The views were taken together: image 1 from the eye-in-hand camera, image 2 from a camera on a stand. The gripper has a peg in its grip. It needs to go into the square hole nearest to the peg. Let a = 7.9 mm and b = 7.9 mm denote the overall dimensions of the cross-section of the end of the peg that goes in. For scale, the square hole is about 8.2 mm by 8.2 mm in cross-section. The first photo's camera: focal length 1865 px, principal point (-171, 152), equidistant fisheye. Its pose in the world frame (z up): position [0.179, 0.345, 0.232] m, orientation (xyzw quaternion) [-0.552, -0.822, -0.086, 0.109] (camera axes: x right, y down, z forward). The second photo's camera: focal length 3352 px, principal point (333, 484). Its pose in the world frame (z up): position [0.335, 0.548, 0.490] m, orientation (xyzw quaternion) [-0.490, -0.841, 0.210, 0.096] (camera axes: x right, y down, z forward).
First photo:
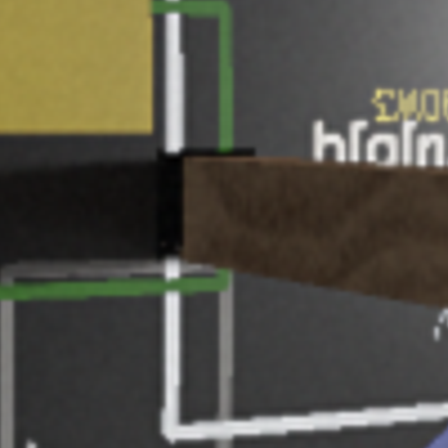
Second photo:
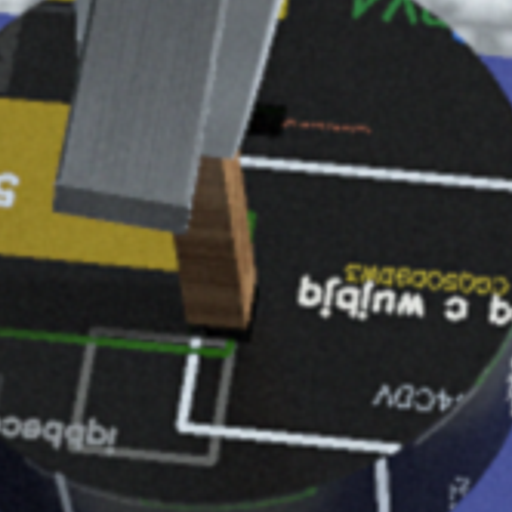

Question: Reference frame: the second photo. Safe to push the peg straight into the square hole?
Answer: Yes. It's lined up and straight, so slide it straight in.
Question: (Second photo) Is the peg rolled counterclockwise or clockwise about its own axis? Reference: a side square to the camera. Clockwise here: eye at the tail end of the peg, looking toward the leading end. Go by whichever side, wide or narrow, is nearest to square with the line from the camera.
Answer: Clockwise
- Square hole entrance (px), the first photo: (206, 205)
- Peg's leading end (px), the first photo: (226, 208)
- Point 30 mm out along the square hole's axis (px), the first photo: (423, 227)
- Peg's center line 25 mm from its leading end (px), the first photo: (408, 229)
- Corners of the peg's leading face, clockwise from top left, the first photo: (181, 157), (271, 156), (270, 258), (180, 261)
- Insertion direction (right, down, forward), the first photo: [-0.28, -0.02, 0.96]
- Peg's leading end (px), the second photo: (221, 300)
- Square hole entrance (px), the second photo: (222, 312)
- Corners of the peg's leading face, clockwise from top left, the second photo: (196, 272), (255, 277), (246, 329), (187, 323)
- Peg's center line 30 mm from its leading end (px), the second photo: (203, 181)
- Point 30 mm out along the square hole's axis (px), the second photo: (205, 193)
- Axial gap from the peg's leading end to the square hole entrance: 3.2 mm
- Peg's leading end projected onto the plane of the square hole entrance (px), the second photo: (223, 312)
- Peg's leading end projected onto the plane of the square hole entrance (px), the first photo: (207, 206)
